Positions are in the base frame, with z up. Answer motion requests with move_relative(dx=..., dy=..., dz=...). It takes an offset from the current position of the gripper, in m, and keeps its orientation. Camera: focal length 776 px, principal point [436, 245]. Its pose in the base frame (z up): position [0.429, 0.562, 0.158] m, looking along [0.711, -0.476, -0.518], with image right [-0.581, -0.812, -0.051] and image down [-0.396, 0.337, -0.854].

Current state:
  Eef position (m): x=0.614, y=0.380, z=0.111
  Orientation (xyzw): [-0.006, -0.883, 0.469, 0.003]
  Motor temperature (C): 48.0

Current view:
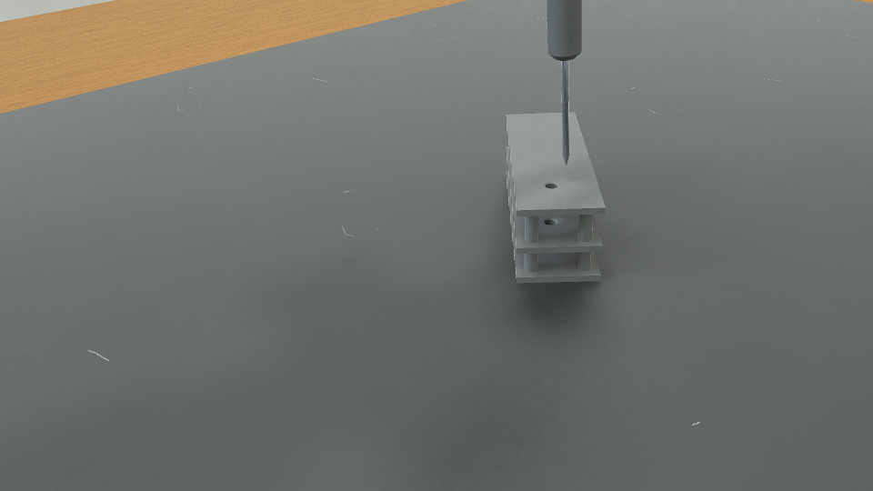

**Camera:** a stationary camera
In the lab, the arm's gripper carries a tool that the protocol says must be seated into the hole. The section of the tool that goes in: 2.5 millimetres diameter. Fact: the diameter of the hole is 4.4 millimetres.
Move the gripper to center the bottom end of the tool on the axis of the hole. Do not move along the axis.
move_relative(dx=0.001, dy=0.006, dz=0.000)

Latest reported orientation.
[-0.006, -0.883, 0.469, 0.003]
